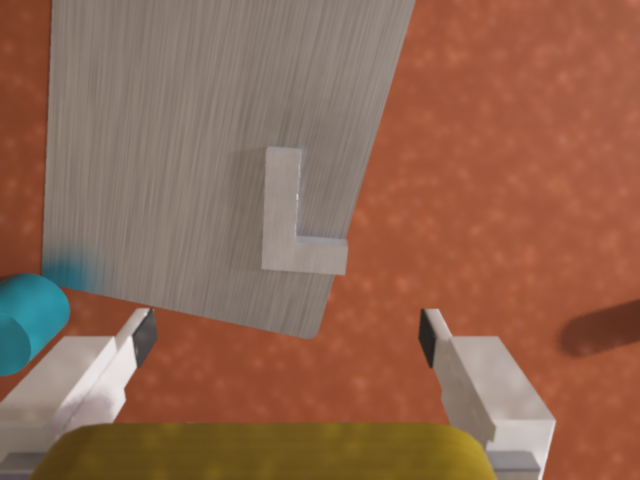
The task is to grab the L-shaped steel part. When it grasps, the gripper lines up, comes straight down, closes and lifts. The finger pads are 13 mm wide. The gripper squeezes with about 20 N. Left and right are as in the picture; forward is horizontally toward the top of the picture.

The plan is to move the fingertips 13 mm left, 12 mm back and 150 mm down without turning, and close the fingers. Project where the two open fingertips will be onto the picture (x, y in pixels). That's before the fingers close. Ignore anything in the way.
(211, 226) and (354, 226)

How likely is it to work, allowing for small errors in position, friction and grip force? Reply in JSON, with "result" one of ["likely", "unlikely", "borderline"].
{"result": "likely"}

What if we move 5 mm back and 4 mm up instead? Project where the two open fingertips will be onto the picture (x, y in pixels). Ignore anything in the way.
(154, 340) and (420, 341)

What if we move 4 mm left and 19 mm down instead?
(162, 299) and (400, 299)
